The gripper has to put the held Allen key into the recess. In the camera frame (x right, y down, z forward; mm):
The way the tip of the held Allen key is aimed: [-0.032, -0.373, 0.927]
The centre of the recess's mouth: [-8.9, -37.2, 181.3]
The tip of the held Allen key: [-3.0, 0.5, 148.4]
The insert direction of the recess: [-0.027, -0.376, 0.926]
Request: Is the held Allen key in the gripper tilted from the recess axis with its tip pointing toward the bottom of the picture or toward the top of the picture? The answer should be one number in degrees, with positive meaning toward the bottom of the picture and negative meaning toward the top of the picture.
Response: 0.2
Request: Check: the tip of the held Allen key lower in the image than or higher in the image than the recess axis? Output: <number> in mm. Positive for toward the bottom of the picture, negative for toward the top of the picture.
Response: 22.6
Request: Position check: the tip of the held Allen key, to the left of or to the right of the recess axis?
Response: Right
